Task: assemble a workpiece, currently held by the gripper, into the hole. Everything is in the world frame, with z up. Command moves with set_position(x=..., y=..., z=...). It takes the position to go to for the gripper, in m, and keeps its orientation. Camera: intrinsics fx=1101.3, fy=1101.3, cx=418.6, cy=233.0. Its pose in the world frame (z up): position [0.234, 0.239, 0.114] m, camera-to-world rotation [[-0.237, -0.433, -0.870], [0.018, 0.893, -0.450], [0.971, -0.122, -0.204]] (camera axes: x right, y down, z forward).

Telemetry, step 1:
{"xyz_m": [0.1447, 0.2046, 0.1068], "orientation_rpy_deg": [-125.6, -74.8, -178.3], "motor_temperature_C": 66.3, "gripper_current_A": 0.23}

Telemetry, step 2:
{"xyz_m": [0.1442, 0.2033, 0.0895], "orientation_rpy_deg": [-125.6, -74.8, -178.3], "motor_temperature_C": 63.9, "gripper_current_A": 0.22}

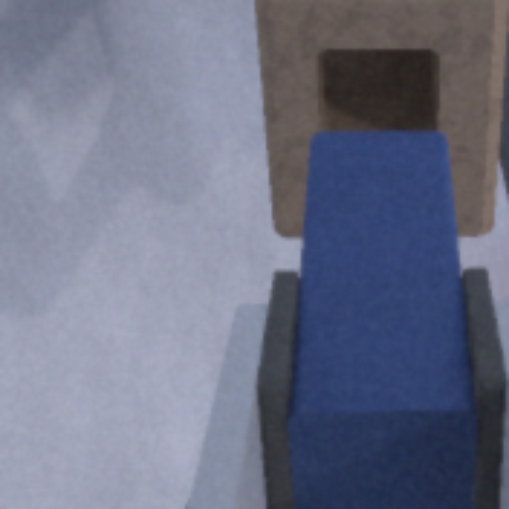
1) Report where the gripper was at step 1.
[0.1447, 0.2046, 0.1068]
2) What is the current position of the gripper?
[0.1442, 0.2033, 0.0895]
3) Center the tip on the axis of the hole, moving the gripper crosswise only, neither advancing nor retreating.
set_position(x=0.1441, y=0.2033, z=0.0895)
